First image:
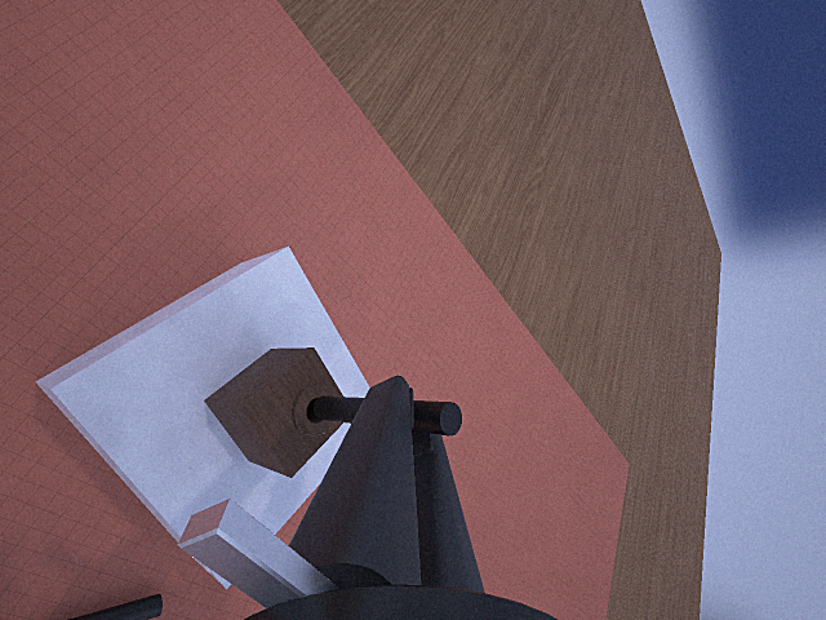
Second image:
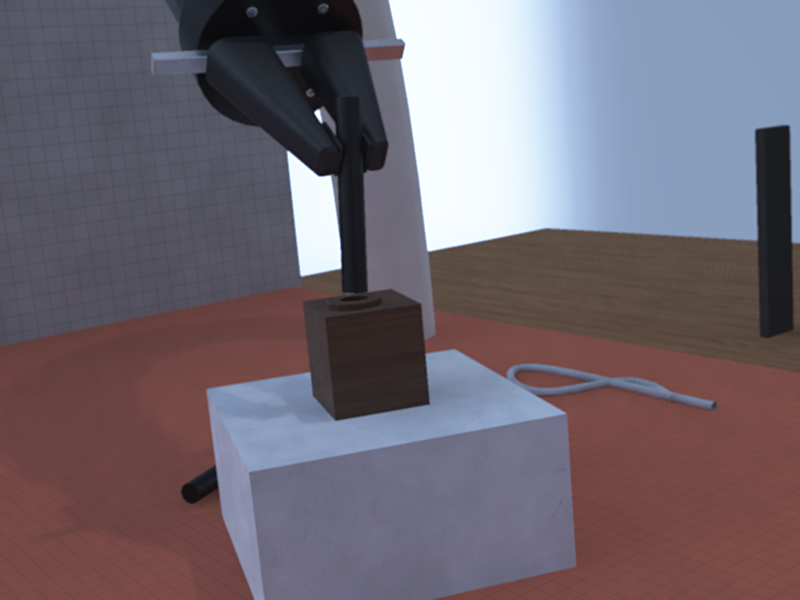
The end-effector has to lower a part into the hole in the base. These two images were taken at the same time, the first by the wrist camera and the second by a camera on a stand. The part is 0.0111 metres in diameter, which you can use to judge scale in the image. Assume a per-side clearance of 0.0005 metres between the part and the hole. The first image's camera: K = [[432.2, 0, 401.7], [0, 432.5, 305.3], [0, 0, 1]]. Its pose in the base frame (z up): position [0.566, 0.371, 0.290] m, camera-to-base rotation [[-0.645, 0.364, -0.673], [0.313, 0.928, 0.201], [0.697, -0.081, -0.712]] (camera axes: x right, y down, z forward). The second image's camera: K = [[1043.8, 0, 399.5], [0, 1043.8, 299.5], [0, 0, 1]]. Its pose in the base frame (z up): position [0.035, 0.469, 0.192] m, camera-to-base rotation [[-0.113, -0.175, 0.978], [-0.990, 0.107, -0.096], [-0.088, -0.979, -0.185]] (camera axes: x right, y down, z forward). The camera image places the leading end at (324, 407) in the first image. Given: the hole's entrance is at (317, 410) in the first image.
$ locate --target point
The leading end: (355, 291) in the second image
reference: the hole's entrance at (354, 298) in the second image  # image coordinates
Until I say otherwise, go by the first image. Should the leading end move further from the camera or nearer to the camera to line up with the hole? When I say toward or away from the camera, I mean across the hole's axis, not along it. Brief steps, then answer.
The first image: leading end at (324, 407), hole at (317, 410)
The second image: leading end at (355, 291), hole at (354, 298)
Let g be the gap along the axis, d the offset away from the first image's camera, and s the offset downward in the first image
s ≈ -1.7 mm
In the first image it looks 2.8 mm out along the axis: 0.56 g + 0.83 d + 0.01 s = 2.8
In the second image it looks 2.9 mm out along the axis: 0.98 g - 0.15 d + 0.1 s = 2.9
Solving: g = 3.3 mm, d = 1.2 mm
=> Nearer

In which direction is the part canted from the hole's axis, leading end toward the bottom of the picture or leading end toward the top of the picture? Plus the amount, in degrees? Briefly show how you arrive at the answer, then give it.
Leading end at (324, 407)
50 mm back along its center line: (392, 413)
If it were straight, that would be at (396, 418)
The difference has a component of 4.4 px toward the top of the picture
At about 2.65 px/mm, that's 4.4 / 2.65 = 1.7 mm
Its tail end leans asin(1.7 / 50) = 2° that way, so its leading end points toward the bottom of the picture
=> Down, 2°

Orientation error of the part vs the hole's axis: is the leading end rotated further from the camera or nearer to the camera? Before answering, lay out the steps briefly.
Leading end at (324, 407)
50 mm back along its center line: (392, 413)
If it were straight, that would be at (396, 418)
The difference has a component of 5.1 px nearer to the camera
At about 1.86 px/mm, that's 5.1 / 1.86 = 2.7 mm
Its tail end leans asin(2.7 / 50) = 3° that way, so its leading end points further from the camera
=> Further
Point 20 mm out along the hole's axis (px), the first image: (342, 414)
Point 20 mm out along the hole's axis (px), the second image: (349, 252)
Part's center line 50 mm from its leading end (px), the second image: (350, 172)
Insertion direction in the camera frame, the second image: [0.09, 0.98, 0.19]
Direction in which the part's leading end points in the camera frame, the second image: [0.03, 0.99, 0.16]
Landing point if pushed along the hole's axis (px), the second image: (355, 299)
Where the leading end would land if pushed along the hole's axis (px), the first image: (320, 407)

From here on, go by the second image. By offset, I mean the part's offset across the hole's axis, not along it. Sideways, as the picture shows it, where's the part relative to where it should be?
Too far right
